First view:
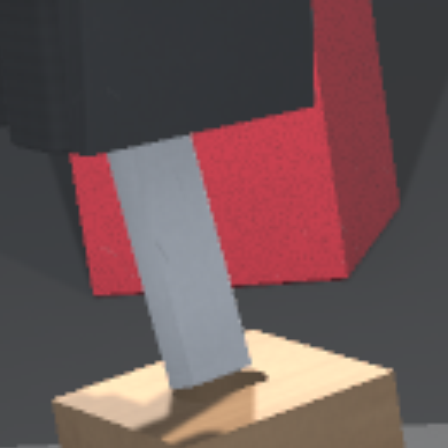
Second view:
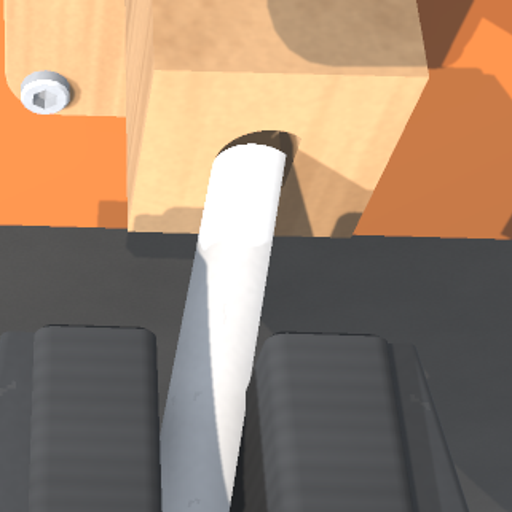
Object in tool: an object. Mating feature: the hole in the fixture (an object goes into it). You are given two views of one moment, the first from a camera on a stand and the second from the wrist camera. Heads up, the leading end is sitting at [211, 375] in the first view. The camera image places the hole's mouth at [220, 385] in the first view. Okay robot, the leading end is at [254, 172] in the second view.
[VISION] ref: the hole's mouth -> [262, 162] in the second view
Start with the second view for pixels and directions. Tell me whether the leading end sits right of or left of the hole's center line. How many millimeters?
0.8 mm left
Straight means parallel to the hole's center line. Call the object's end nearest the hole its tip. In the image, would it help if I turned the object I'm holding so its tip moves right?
No
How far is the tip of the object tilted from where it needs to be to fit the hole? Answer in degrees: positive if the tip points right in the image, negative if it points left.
+10.9°
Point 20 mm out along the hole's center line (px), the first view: [184, 162]
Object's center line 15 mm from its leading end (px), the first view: [165, 208]
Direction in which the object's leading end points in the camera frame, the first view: [0.26, 0.96, 0.08]
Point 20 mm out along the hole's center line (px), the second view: [278, 361]
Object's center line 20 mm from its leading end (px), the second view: [220, 367]
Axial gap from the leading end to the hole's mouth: 0.9 mm
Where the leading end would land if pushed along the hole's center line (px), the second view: [253, 165]
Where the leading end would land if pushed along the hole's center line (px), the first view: [212, 385]
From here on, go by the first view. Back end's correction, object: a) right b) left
a
